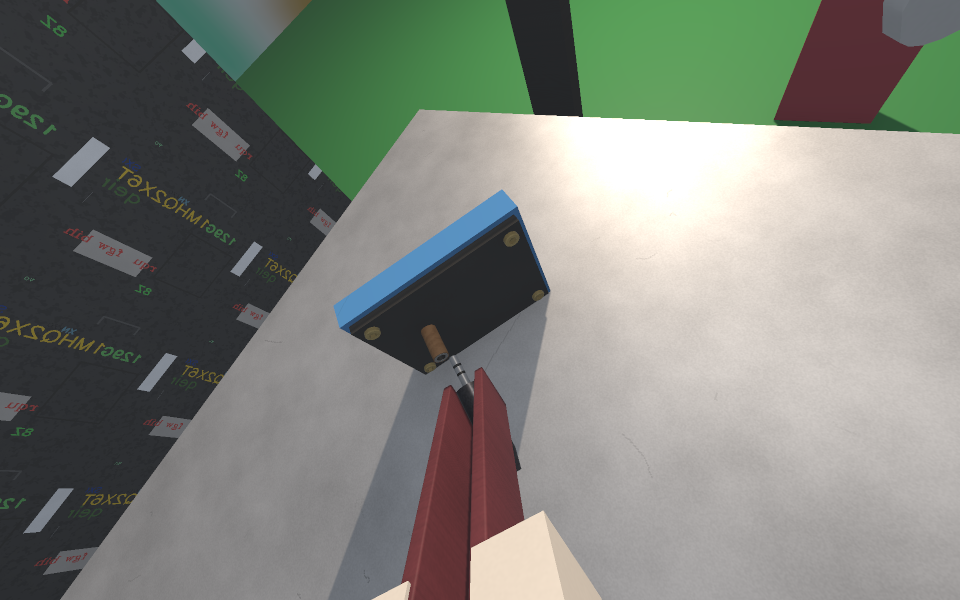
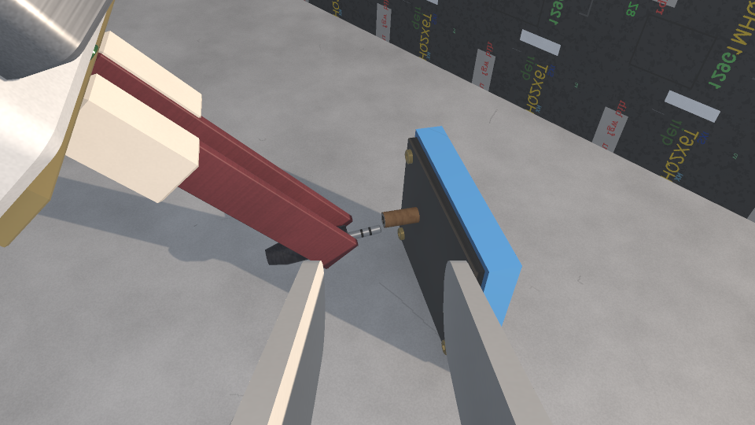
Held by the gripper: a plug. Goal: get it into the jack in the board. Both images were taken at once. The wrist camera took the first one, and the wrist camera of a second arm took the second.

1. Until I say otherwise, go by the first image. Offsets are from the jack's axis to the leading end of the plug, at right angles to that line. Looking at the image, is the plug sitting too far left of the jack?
No
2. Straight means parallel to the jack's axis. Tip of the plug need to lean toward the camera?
No
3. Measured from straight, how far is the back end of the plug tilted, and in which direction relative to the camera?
8°, away from the camera
